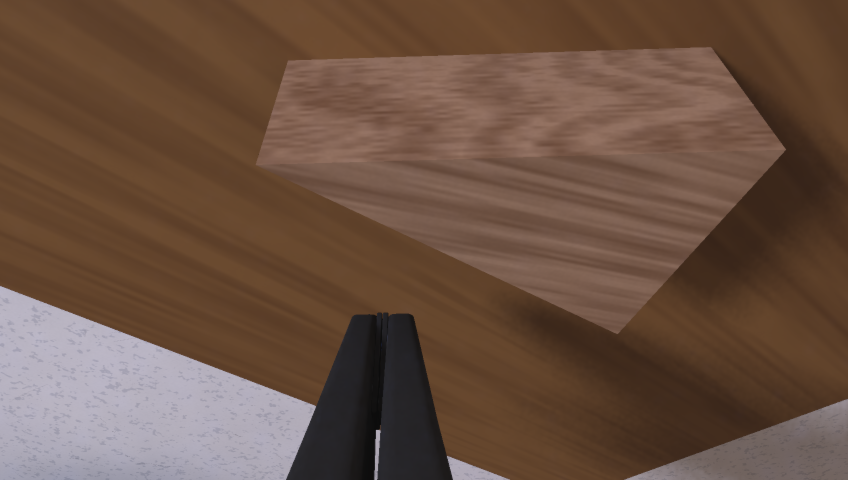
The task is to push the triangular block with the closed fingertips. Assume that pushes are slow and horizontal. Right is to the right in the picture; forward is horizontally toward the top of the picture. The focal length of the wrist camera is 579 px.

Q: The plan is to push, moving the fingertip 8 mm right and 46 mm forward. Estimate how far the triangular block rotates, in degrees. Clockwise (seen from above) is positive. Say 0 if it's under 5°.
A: 31

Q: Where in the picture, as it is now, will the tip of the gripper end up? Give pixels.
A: (416, 147)

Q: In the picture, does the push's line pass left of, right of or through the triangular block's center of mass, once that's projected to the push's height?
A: Left of it
